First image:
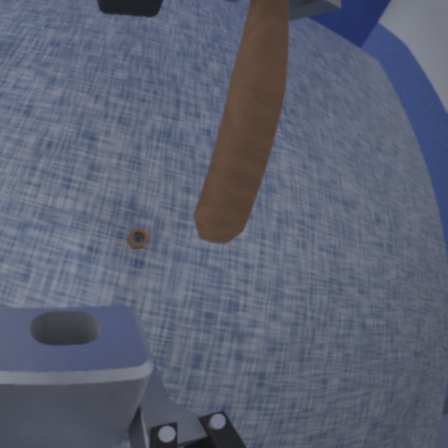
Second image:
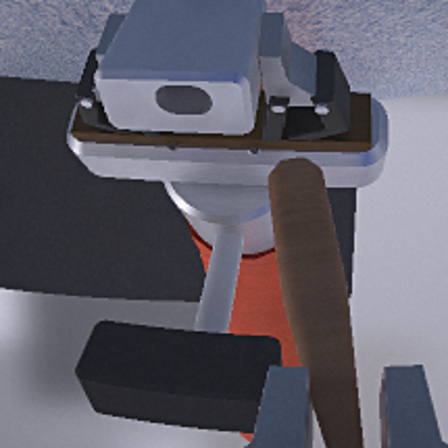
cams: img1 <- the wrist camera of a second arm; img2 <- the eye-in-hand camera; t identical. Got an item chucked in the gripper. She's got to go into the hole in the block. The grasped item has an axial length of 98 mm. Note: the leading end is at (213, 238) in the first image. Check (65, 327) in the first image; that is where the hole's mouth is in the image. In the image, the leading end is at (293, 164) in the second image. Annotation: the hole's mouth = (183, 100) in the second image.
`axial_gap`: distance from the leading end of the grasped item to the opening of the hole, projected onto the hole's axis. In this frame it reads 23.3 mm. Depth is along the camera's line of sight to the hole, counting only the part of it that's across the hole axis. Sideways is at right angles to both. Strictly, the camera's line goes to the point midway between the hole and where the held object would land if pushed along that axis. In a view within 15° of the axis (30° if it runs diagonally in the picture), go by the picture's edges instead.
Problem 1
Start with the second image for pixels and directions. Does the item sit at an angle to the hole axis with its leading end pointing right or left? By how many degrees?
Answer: Left, 10°
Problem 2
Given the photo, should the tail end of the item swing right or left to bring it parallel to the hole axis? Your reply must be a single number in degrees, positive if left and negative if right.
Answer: 10
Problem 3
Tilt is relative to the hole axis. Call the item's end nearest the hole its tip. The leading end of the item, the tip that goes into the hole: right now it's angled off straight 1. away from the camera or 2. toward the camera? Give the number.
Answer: 1
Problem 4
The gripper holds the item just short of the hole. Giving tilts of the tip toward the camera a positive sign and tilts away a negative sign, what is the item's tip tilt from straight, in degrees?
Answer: -4°
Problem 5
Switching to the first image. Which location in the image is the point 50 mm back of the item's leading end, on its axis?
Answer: (268, 23)
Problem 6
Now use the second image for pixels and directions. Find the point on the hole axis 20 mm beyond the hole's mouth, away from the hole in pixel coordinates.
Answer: (167, 152)
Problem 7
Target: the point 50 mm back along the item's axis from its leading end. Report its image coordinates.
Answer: (326, 354)
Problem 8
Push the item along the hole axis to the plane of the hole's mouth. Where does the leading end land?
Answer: (298, 100)
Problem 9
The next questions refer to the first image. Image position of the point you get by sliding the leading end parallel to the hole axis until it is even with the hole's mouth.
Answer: (191, 313)
